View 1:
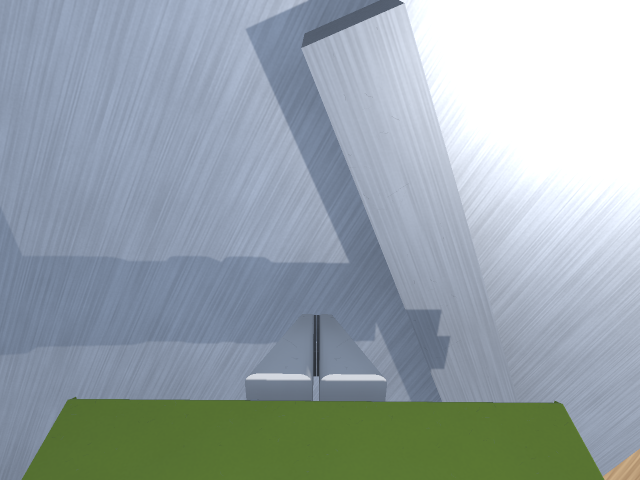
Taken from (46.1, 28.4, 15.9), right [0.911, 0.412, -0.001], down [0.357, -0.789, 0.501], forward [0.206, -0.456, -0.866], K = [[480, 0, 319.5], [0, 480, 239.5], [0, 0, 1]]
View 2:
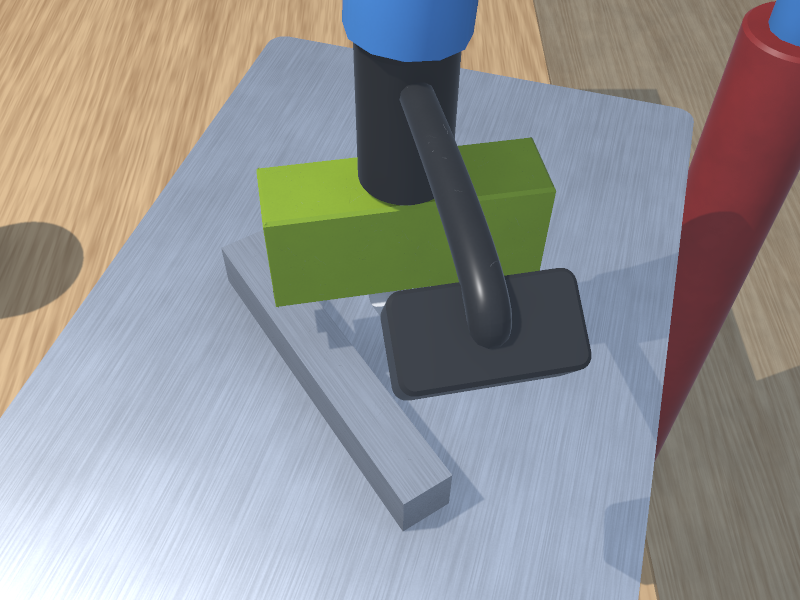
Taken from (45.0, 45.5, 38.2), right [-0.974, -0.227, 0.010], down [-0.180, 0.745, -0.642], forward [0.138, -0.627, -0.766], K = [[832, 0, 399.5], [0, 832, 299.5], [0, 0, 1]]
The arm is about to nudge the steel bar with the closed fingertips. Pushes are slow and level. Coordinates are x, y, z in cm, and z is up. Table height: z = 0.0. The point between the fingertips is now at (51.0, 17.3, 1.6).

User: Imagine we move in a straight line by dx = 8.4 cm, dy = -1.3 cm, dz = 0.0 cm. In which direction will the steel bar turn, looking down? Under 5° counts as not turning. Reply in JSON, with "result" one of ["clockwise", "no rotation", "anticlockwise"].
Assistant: {"result": "anticlockwise"}

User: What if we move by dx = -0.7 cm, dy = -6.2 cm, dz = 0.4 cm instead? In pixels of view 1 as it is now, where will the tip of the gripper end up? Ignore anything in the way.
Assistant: (244, 428)

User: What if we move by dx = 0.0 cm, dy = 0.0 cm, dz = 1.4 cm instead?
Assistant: (316, 352)

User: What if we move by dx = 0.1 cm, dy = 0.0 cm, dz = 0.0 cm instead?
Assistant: (317, 327)
